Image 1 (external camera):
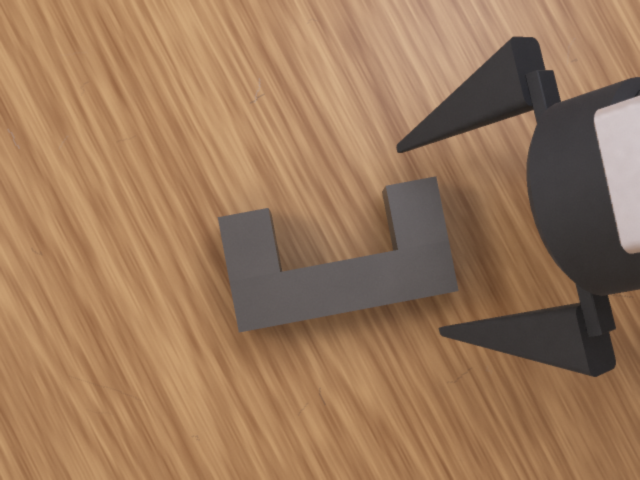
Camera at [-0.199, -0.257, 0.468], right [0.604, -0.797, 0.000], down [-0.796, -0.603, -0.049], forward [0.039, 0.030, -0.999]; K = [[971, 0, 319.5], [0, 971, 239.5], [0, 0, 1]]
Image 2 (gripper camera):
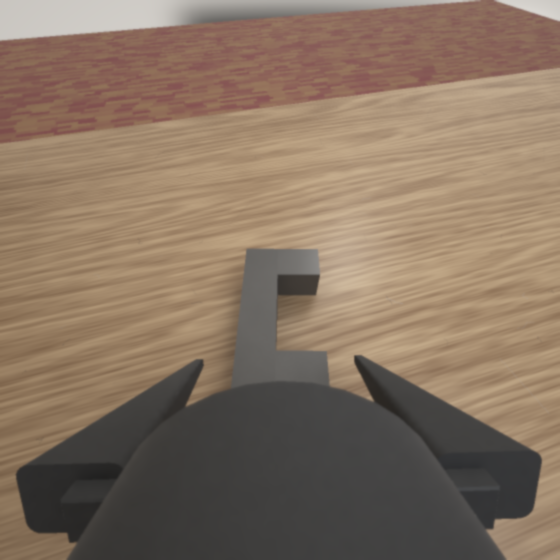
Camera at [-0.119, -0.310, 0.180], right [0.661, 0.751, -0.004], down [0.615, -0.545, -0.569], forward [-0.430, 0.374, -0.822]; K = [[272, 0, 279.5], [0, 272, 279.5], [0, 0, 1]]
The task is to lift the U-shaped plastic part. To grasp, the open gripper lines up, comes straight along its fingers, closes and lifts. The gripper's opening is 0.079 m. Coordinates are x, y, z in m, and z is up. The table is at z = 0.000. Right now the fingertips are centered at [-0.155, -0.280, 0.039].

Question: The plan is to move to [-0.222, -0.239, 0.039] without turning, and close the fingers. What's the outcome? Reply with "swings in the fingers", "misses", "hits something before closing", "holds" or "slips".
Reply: misses
